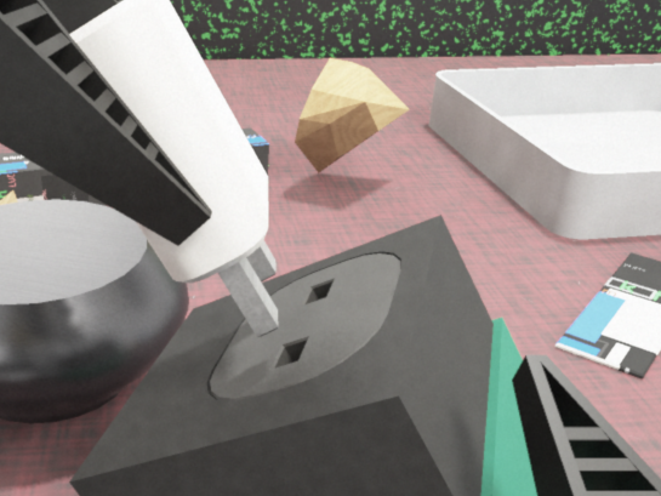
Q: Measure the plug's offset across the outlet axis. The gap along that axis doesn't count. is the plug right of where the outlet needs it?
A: no
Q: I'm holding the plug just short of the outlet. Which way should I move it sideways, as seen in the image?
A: Right.
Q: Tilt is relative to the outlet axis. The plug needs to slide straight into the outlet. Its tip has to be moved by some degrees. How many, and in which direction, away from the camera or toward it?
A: 4 degrees, toward the camera.
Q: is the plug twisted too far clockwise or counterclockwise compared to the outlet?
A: counterclockwise
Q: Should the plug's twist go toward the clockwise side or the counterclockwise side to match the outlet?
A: clockwise
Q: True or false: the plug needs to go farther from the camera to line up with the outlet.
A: False
